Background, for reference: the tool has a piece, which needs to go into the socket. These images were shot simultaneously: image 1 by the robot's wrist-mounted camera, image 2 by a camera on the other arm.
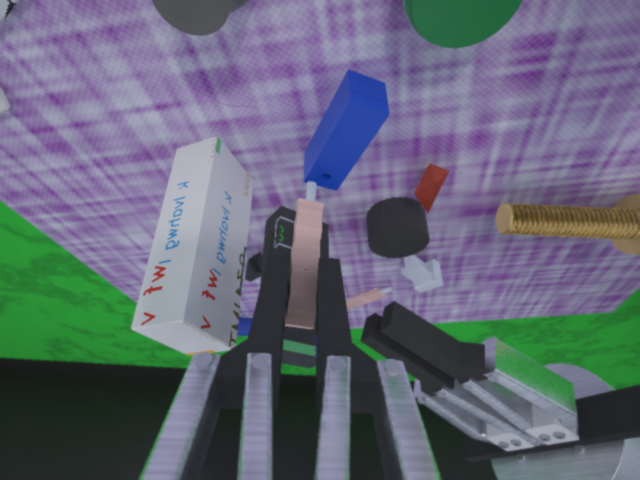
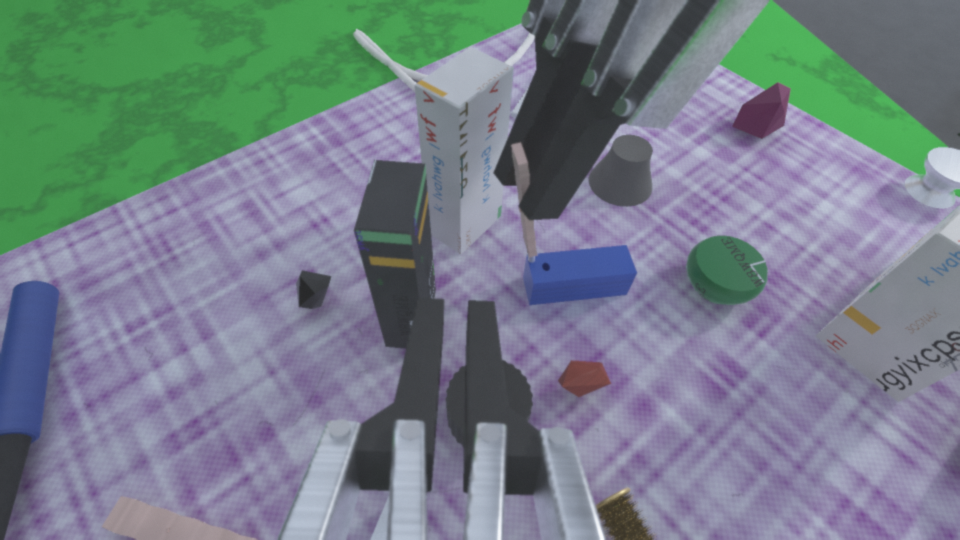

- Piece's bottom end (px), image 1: [311, 183]
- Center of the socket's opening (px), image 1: [326, 176]
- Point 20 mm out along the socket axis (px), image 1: [327, 214]
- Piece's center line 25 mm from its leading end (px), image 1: [307, 236]
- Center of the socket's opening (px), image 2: [546, 266]
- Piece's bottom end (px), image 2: [531, 259]
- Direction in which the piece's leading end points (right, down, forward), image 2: [0.15, 0.55, 0.82]
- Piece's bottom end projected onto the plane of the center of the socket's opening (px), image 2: [531, 260]
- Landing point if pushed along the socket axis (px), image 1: [311, 181]

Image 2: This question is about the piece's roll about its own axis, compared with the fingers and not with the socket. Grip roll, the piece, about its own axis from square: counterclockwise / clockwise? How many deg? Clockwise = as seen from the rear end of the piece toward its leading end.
Hard to tell from this view: somewhere between 27.0° clockwise and 0.0°. A closer look or another angle would help.

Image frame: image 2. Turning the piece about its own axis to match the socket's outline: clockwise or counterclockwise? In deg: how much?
Can't tell exactly from this view: probably between 23.0° clockwise and 4.0° counterclockwise. A closer look or another angle would help.

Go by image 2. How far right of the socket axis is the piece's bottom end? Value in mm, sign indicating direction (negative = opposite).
-6.8

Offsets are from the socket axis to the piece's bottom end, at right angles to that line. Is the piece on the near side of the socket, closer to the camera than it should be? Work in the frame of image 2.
No

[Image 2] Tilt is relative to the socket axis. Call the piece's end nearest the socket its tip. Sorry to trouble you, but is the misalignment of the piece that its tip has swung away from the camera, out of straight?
Yes

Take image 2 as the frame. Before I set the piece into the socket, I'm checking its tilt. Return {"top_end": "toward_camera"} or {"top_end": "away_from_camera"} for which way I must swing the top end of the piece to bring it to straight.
{"top_end": "away_from_camera"}

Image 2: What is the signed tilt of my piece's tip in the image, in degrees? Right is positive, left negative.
9.5°

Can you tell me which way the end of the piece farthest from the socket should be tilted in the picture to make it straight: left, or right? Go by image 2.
Right

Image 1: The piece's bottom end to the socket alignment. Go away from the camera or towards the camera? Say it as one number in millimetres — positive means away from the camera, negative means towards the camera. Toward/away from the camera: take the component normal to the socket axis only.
-3.5

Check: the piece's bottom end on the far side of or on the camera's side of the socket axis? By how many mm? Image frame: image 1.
3.5 mm to the far side
